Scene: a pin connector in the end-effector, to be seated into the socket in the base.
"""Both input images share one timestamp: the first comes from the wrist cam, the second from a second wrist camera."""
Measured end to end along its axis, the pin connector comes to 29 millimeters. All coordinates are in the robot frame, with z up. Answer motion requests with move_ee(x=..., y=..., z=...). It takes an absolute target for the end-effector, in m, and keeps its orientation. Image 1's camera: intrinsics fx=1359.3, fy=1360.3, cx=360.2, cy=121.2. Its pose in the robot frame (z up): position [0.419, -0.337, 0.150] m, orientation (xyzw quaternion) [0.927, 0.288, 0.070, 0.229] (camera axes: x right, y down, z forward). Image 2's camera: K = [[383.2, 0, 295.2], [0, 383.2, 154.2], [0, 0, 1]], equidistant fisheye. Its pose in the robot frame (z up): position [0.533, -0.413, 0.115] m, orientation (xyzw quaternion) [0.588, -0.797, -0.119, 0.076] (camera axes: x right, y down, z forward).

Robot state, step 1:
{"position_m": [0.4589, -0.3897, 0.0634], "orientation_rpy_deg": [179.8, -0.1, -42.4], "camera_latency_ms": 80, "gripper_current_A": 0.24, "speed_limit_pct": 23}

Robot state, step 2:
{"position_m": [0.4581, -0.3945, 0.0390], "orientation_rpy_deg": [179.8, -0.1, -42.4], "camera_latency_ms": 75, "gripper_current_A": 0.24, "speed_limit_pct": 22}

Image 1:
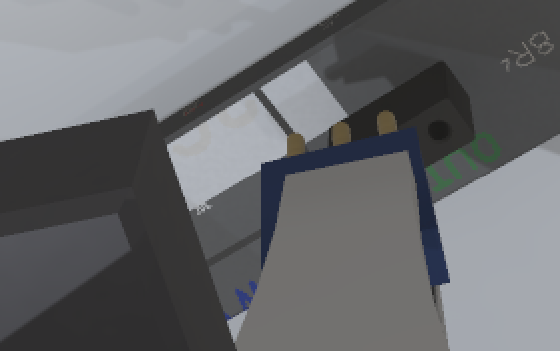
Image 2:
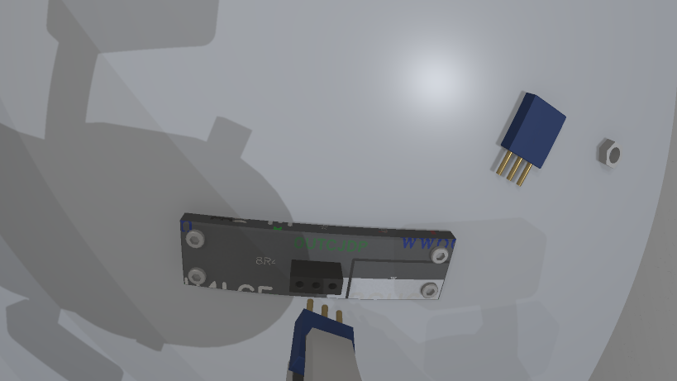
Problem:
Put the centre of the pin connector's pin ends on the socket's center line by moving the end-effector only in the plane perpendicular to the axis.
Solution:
move_ee(x=0.4658, y=-0.3939, z=0.0390)
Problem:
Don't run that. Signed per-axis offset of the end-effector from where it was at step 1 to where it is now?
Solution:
[-0.0008, -0.0048, -0.0244]
